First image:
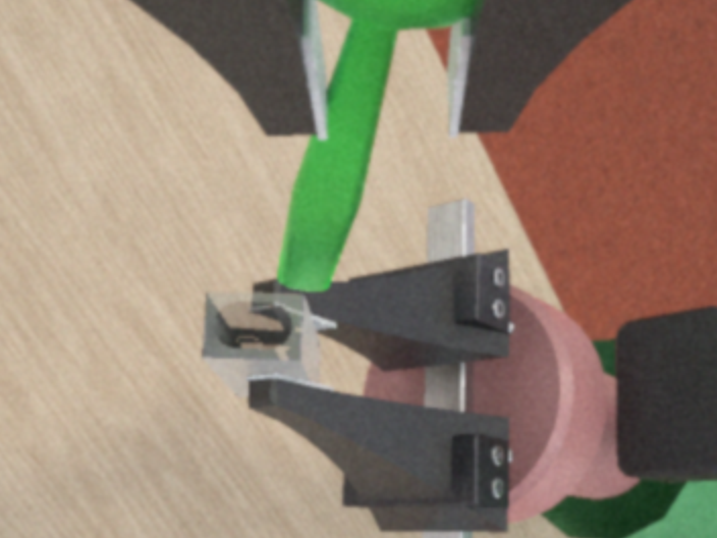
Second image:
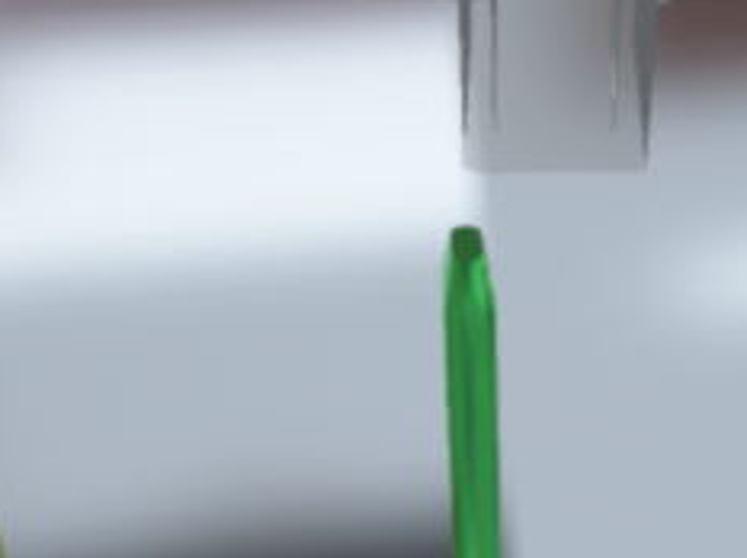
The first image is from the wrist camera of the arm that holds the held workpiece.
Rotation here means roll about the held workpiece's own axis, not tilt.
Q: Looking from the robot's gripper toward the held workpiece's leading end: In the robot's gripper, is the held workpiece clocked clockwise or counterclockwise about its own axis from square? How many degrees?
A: clockwise, 8°

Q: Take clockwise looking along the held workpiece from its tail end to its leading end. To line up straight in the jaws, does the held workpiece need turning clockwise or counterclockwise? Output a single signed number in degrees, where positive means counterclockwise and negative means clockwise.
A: 8

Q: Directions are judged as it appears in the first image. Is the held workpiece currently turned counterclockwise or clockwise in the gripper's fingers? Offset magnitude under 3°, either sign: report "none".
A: clockwise
